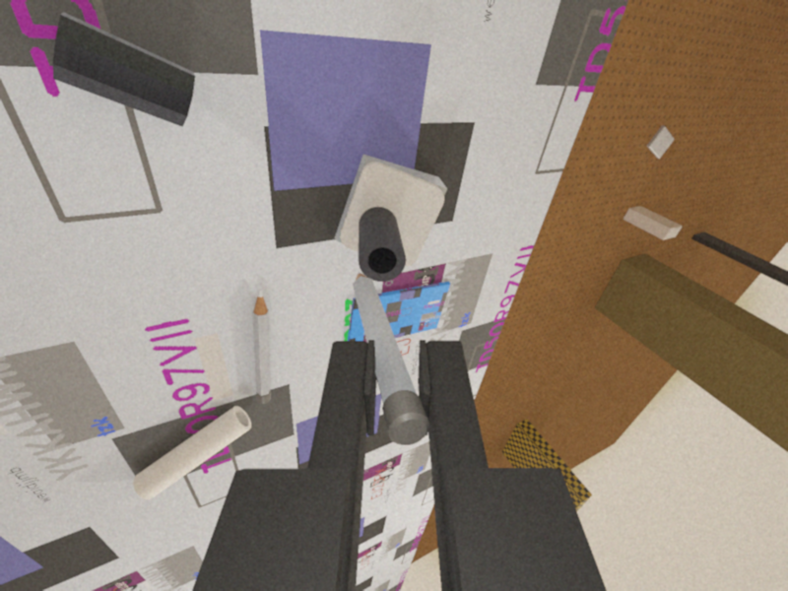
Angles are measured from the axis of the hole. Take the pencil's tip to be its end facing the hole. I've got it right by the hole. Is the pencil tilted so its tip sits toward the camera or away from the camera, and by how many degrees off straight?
Tip away from the camera, 5.7°
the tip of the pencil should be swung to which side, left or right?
right
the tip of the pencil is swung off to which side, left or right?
left
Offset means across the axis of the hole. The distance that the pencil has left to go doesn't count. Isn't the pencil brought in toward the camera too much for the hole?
No
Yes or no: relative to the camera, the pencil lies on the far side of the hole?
Yes
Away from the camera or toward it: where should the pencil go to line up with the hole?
Toward it
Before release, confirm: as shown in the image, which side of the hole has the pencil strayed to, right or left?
Left
